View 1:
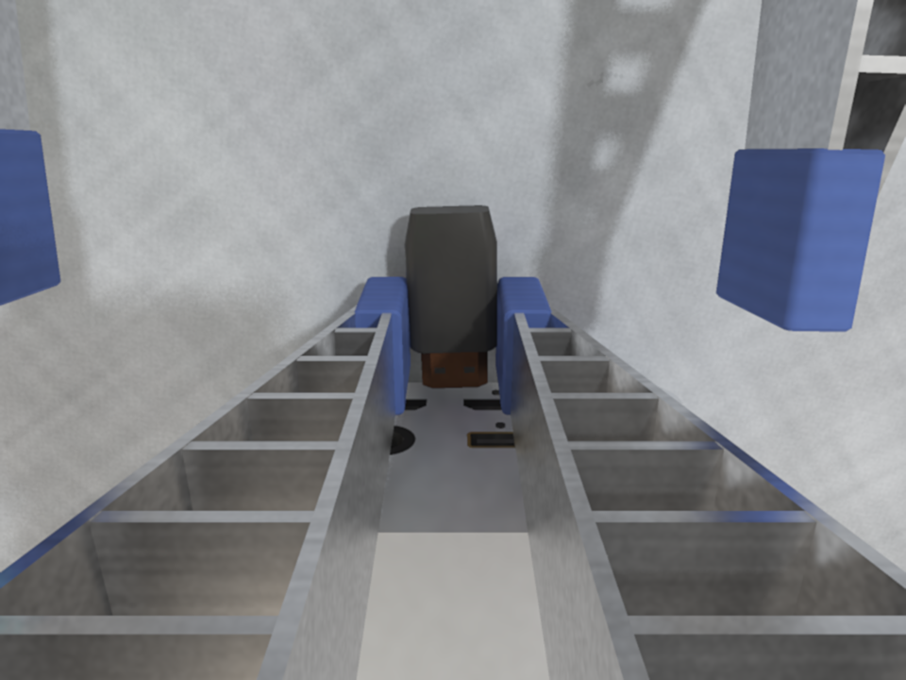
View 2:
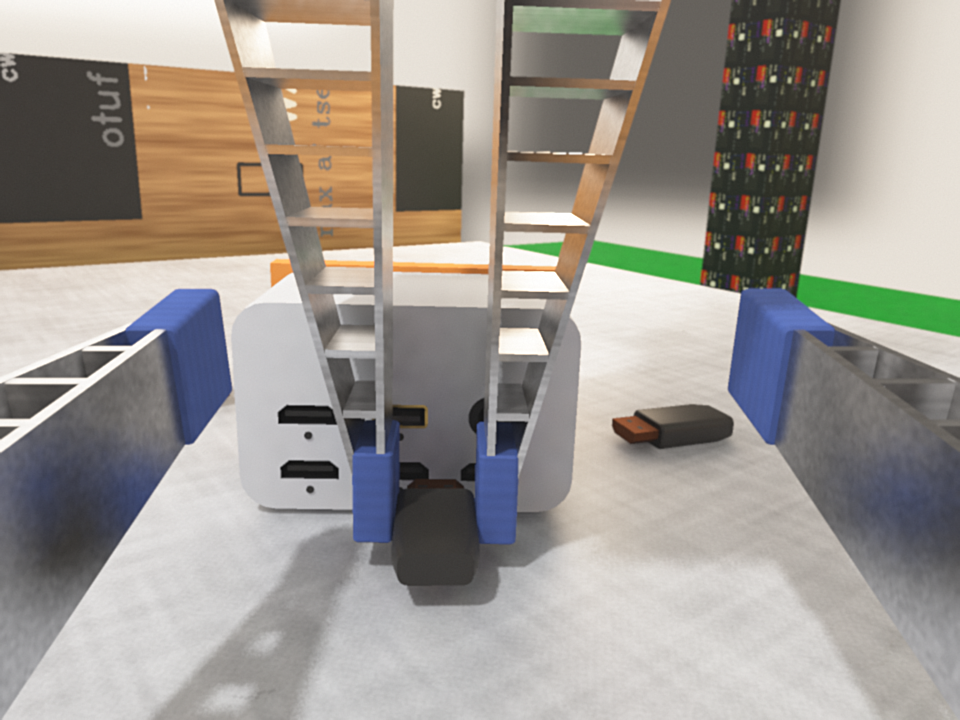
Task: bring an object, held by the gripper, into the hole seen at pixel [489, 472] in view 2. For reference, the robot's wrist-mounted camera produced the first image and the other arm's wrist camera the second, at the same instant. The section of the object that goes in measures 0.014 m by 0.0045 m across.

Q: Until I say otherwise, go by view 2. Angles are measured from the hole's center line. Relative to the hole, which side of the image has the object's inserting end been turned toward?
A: Left
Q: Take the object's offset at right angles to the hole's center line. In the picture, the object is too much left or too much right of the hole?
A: Too much left
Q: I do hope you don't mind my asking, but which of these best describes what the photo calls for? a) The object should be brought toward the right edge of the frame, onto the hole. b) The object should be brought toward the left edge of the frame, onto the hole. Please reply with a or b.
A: a
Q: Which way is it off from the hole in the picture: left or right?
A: Left
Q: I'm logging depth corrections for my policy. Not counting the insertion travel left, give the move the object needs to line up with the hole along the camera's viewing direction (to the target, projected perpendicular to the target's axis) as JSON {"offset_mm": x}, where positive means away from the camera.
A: {"offset_mm": -2.0}
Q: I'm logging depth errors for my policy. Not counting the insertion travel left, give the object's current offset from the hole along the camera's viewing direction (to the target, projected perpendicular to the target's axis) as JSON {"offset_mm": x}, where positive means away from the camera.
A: {"offset_mm": 2.0}
